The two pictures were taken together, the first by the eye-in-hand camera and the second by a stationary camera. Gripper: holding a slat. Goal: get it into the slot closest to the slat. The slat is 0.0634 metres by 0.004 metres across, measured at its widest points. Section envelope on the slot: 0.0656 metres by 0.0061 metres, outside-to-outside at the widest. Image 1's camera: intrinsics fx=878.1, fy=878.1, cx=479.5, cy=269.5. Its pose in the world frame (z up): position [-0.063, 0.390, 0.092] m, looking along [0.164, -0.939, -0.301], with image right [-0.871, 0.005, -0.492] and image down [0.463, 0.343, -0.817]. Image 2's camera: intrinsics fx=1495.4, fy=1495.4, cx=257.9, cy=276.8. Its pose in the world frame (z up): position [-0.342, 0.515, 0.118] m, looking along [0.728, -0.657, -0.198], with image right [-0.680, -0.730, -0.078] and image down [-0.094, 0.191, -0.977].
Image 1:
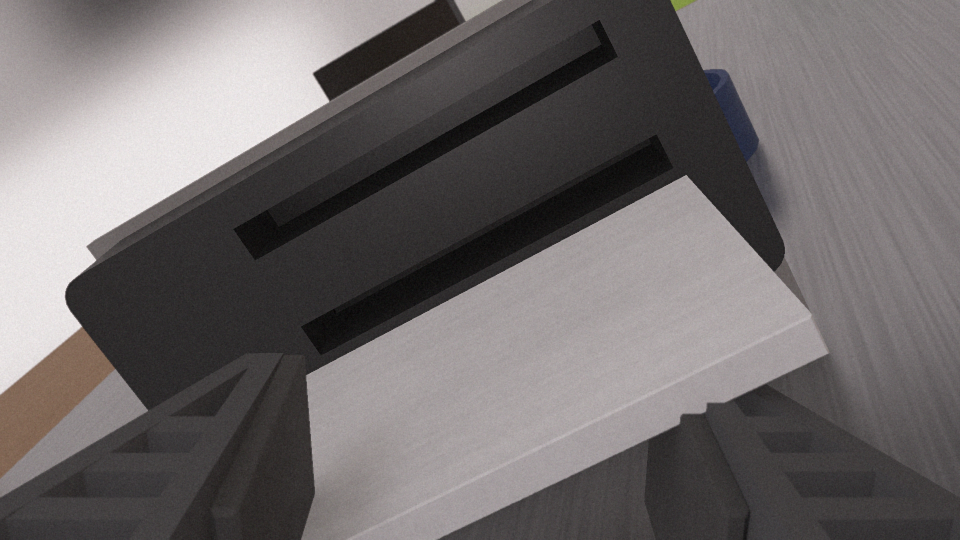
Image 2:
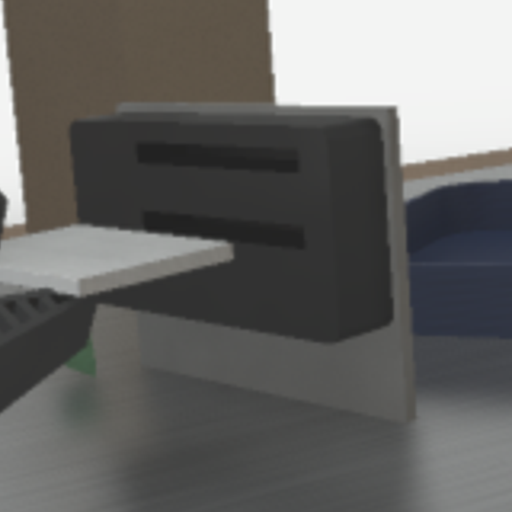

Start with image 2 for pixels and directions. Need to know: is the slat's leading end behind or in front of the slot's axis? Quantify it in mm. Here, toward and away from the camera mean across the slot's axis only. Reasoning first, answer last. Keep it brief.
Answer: Image 2: leading end at (151, 240), slot at (218, 228)
Image 1: leading end at (480, 298), slot at (481, 249)
Let g be the gap along the axis, d the offset away from image 2's camera, and s the offset downward in image 2
s ≈ -0.8 mm
In image 2 it looks 17.6 mm out along the axis: 0.77 g + 0.64 d = 17.6
In image 1 it looks -0.3 mm across the axis (right is positive): -0.76 d + 0.65 s = -0.3
Solving: g = 23.1 mm, d = -0.3 mm
=> In front, 0.3 mm

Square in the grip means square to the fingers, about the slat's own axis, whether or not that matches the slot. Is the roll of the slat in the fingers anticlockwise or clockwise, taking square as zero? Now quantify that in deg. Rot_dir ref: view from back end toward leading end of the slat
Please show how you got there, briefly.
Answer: Across its leading end, its midline runs from (151, 233) to (152, 248)
Square in the fingers, that would run from (153, 234) to (150, 247)
So it's rolled about 29° anticlockwise
=> Anticlockwise, 29°
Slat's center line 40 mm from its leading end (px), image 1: (480, 460)
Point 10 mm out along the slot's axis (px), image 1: (481, 271)
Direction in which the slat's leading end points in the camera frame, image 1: [0.00, -0.35, 0.94]
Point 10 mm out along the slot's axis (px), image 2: (190, 235)
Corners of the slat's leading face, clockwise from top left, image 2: (78, 224), (232, 242), (233, 259), (80, 239)
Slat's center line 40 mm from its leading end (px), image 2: (22, 269)
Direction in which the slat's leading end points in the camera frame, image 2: [0.73, -0.19, 0.65]
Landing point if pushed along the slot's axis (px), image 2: (219, 225)
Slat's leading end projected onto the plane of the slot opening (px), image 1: (479, 244)

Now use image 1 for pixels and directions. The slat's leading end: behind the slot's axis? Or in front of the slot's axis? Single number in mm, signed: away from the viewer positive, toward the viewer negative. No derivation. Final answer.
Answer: -0.8

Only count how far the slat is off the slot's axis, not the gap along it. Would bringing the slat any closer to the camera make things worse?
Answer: Yes

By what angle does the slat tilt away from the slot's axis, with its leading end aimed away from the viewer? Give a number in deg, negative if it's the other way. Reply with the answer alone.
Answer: 0

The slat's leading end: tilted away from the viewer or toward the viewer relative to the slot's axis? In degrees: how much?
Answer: 0°
